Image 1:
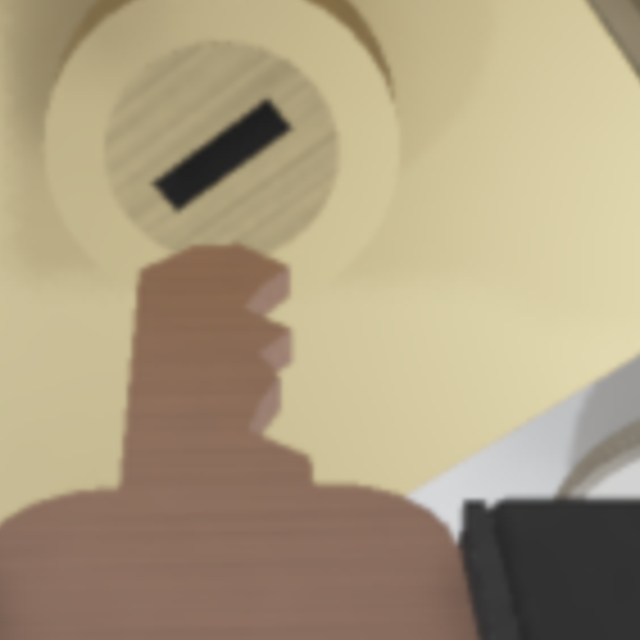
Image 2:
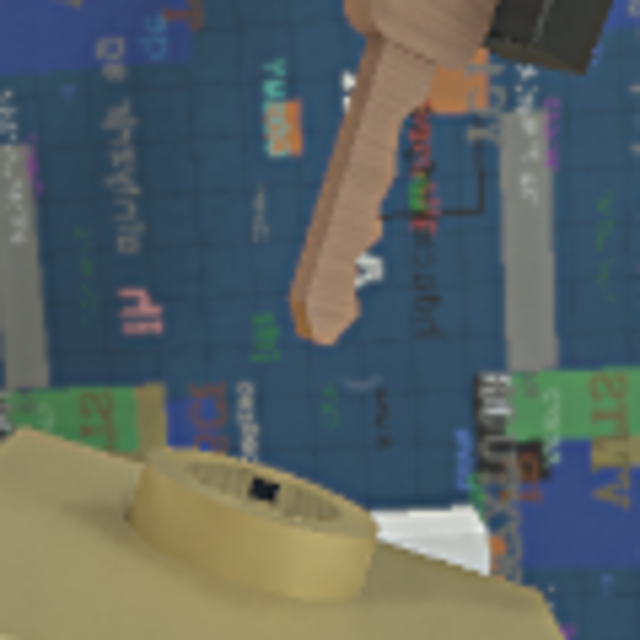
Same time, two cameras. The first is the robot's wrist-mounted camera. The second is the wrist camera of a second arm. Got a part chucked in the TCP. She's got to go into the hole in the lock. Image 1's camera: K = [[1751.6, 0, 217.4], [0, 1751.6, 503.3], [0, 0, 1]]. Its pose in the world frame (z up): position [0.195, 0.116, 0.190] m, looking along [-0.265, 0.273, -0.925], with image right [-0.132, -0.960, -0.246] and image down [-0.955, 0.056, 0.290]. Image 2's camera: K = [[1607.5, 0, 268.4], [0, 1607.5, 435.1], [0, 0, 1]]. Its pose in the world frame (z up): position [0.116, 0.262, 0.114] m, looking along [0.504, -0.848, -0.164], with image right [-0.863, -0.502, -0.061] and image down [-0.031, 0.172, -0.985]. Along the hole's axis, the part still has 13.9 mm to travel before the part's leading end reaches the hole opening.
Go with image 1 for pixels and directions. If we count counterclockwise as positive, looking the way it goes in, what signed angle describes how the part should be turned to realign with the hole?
37°

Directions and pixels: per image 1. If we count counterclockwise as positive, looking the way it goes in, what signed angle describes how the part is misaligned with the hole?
-37°

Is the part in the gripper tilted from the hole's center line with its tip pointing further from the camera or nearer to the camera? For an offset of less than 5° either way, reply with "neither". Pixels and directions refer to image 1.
neither

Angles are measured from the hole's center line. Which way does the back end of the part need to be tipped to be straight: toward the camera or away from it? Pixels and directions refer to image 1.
The back end needs to be tipped away from the camera.

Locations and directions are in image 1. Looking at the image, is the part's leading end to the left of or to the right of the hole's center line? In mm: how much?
Right, 0.1 mm

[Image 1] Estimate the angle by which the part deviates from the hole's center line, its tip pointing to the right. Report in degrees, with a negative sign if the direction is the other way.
-1

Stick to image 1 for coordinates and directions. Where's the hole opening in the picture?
(221, 156)

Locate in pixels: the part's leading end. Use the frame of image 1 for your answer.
(217, 259)

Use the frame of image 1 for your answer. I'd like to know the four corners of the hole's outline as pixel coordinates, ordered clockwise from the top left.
(150, 182), (267, 96), (293, 128), (177, 213)

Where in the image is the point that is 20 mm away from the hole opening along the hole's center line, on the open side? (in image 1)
(212, 312)

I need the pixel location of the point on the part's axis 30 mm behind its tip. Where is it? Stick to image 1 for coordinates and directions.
(217, 576)

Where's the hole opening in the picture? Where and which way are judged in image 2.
(264, 490)

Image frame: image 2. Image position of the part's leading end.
(314, 340)

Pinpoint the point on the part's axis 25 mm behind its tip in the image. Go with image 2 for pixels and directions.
(402, 56)

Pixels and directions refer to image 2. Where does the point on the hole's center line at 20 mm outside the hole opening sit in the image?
(334, 272)

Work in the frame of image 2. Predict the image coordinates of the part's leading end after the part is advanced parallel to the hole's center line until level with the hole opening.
(265, 490)

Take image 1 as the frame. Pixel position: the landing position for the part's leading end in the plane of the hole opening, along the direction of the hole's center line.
(223, 156)

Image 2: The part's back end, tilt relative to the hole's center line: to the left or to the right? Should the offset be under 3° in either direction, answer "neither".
neither
